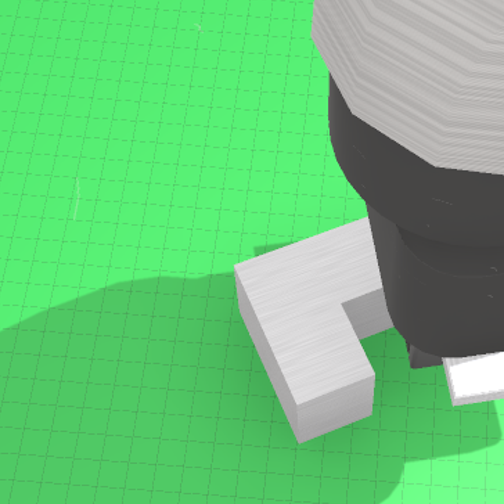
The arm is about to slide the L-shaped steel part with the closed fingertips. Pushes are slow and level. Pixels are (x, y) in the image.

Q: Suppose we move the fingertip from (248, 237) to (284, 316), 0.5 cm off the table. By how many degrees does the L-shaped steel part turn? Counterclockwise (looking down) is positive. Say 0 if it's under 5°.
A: 23
